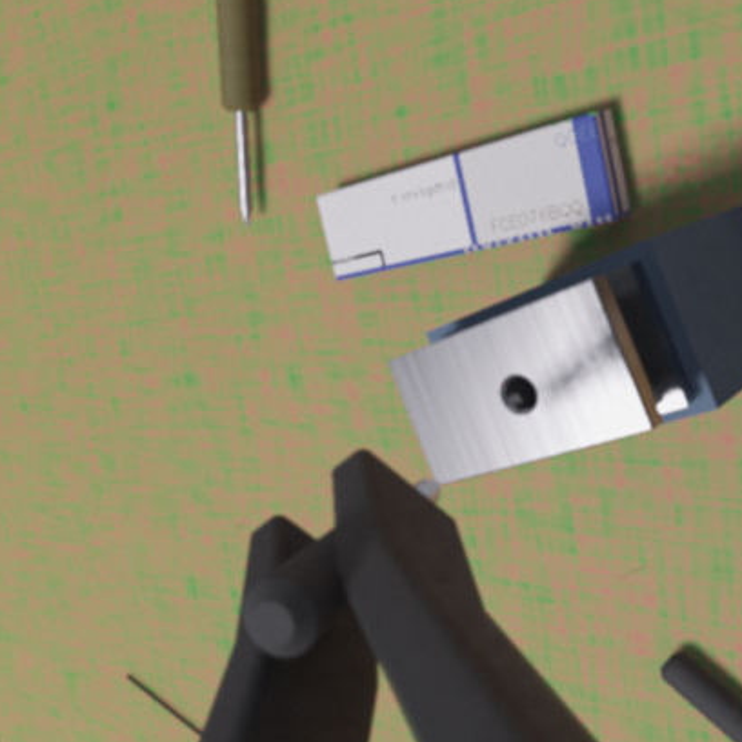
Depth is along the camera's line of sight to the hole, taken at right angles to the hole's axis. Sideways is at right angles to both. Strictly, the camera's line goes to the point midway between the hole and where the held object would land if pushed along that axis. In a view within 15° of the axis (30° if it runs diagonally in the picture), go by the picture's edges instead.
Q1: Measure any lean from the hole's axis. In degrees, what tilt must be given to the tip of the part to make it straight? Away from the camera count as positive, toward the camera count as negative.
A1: -19.9°
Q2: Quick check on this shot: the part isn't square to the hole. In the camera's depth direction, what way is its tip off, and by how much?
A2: Away from the camera, 19.9°
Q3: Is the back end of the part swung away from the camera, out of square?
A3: No
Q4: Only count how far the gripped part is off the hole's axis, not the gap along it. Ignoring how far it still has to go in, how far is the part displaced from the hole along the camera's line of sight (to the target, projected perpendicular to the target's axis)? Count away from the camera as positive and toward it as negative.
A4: +6.8 mm
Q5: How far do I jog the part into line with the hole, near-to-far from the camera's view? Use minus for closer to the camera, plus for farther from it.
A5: -6.8 mm
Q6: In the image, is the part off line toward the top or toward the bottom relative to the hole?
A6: Toward the bottom
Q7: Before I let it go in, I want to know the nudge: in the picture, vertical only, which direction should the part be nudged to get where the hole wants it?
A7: Up
